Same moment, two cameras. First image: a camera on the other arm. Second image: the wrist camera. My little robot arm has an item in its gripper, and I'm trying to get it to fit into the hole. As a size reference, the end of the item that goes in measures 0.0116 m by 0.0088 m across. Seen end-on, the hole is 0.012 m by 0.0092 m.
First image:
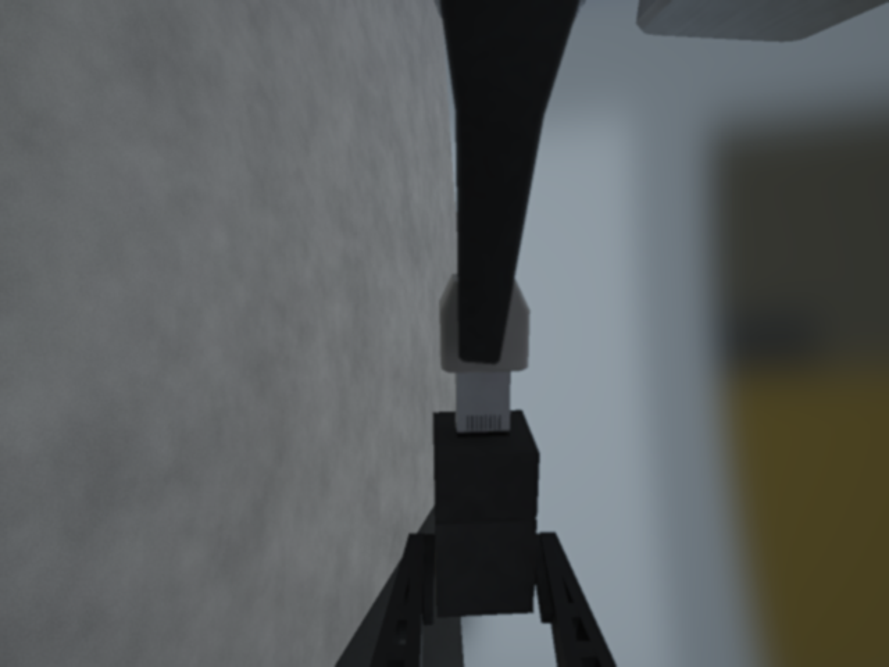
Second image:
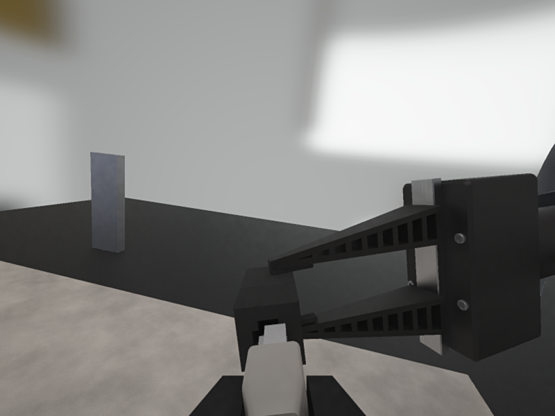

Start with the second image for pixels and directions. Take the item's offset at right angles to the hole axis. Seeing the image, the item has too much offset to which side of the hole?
The right
